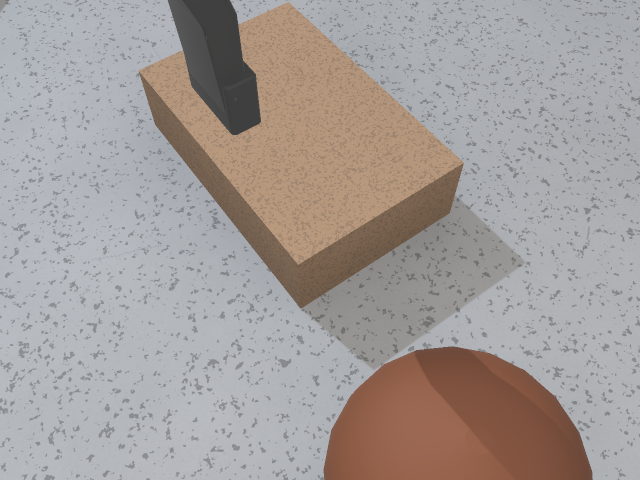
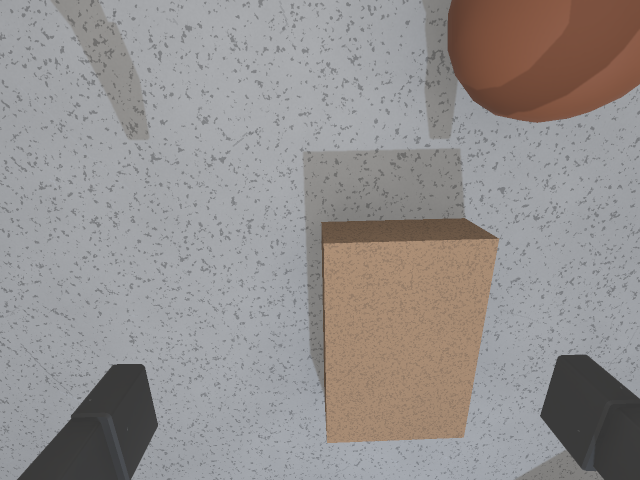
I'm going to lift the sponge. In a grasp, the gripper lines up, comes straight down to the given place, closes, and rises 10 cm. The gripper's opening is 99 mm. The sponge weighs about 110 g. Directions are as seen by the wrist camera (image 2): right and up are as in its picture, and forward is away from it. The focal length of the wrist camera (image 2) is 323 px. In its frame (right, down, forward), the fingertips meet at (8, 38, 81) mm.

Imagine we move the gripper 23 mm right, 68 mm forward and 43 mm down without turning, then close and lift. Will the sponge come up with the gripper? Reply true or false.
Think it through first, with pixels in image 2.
Open fingertips: (279, 418) and (493, 413)
Their height above the table: 13 mm
Way in: clear.
The fingers overlap it by 12 mm from their tips.
Width at the pads: 58 mm
Once gripped, the pads press on it head-on.
Weight: about 110 g
Center of mass: (394, 332), 43 mm horizontally from the middle of where it's gripped
The pads can hold that.
Answer: true

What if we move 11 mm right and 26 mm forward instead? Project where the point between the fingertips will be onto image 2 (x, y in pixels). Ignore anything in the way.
(377, 353)

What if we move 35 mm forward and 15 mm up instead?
(343, 304)

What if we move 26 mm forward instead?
(345, 354)

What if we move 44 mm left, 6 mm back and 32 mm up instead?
(165, 266)

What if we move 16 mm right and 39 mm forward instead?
(384, 342)

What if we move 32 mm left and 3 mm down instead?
(226, 403)
